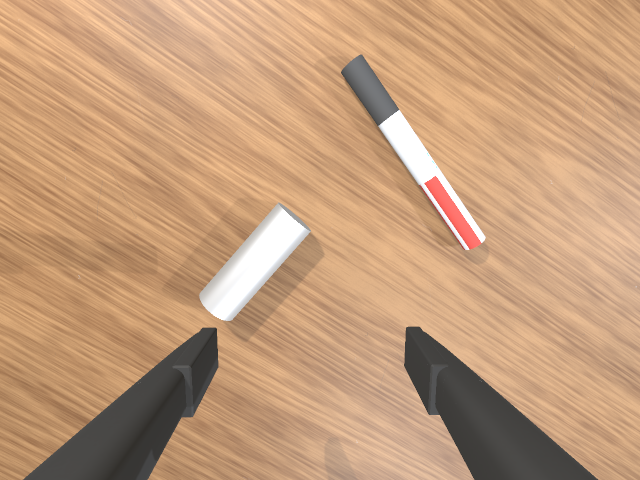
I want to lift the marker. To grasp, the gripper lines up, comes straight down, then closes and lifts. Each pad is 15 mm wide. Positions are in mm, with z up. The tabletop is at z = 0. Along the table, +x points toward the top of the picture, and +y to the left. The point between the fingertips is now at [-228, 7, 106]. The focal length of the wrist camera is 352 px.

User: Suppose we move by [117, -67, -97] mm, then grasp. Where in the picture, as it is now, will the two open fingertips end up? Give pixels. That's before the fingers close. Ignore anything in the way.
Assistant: [359, 99] and [478, 100]

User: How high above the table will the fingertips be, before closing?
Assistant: 9 mm

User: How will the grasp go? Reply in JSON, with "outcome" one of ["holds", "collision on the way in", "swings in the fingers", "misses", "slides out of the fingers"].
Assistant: {"outcome": "collision on the way in"}
